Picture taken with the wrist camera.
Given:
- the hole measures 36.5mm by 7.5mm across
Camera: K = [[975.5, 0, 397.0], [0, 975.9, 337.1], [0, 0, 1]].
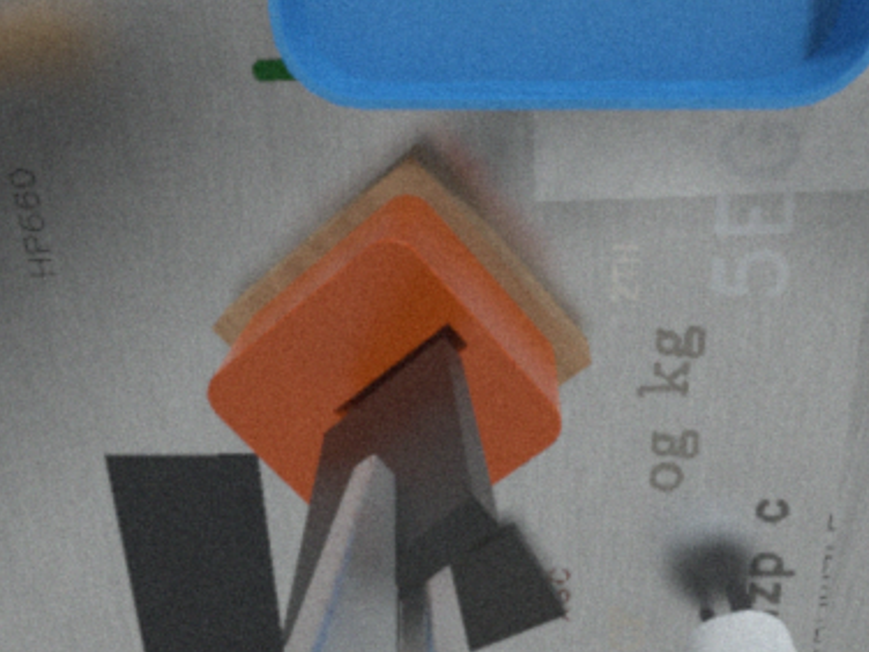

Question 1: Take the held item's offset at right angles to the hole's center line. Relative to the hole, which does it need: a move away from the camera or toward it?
away
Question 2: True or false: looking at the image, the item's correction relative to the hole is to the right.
True
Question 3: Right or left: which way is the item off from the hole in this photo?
It's off to the left.
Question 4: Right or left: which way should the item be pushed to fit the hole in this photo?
It should be pushed to the right.
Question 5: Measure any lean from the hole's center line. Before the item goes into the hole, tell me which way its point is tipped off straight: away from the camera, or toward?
Away
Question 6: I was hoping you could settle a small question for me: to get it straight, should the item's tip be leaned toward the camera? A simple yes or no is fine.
Yes
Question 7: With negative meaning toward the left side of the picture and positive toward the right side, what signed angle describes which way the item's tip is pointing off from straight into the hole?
-4°
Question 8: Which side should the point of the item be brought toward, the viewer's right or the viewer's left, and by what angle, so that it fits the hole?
The viewer's right, 4°
